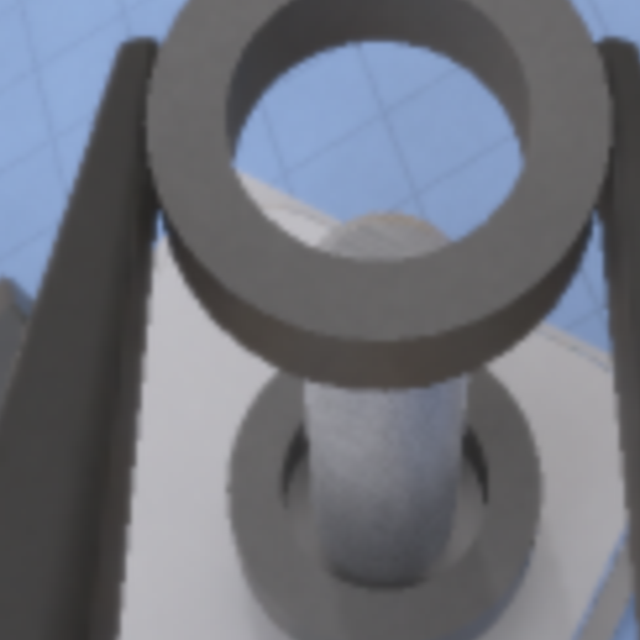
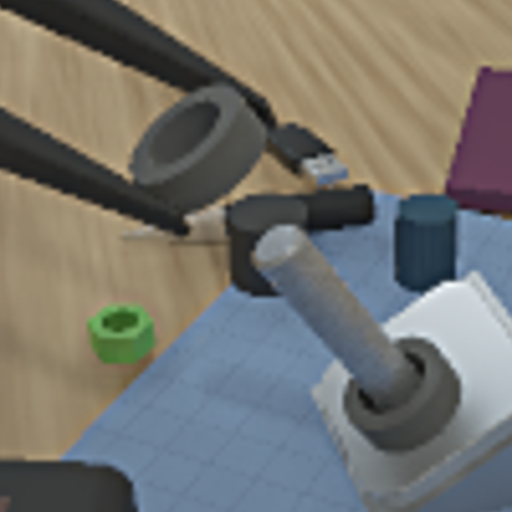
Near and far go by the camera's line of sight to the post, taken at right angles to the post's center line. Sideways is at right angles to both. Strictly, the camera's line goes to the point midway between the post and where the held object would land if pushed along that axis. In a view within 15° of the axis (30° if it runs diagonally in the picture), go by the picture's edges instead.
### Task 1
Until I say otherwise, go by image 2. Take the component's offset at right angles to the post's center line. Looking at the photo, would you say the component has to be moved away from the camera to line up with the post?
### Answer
No
